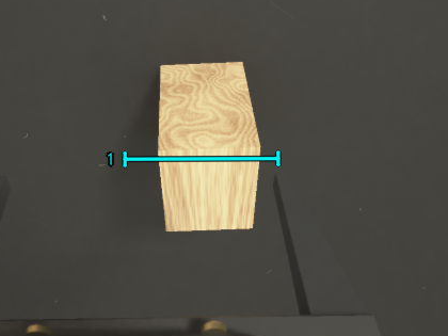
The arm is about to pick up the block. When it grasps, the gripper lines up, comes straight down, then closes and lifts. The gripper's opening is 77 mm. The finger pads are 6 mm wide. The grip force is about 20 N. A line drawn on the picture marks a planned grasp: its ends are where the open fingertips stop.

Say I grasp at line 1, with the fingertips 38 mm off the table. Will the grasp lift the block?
Yes.
